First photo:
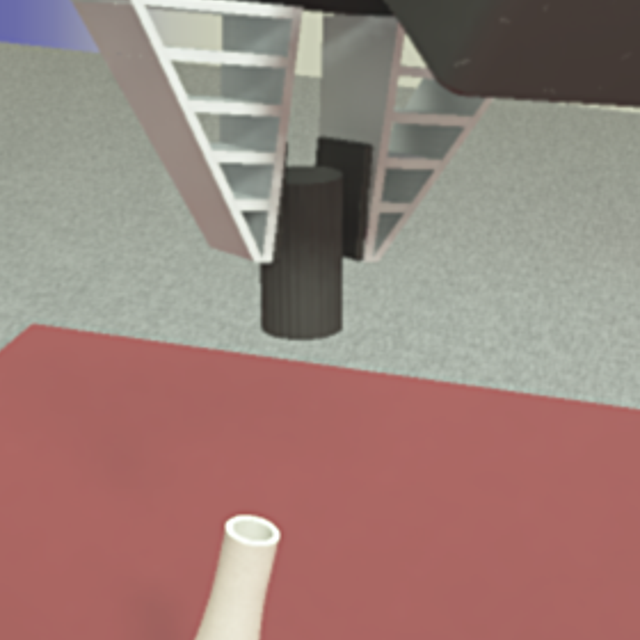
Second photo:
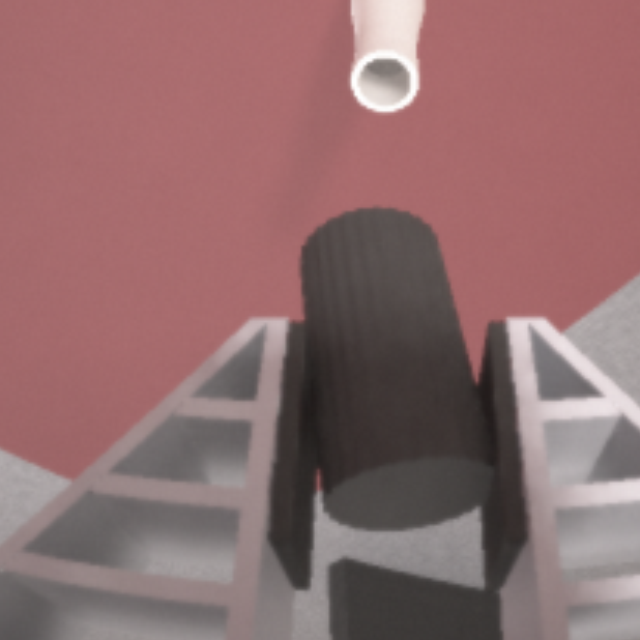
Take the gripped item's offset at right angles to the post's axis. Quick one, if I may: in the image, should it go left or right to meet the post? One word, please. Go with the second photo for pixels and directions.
right
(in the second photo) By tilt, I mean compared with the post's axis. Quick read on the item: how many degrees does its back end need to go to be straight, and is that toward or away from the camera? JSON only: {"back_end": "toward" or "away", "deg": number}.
{"back_end": "toward", "deg": 10}
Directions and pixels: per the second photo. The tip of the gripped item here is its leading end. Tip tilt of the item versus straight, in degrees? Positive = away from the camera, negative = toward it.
-10°
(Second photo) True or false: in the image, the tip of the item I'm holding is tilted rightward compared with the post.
False
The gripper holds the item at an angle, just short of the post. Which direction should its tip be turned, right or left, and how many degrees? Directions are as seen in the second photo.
Right, 9 degrees
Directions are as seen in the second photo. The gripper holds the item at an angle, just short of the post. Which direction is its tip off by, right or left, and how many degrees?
Left, 9 degrees
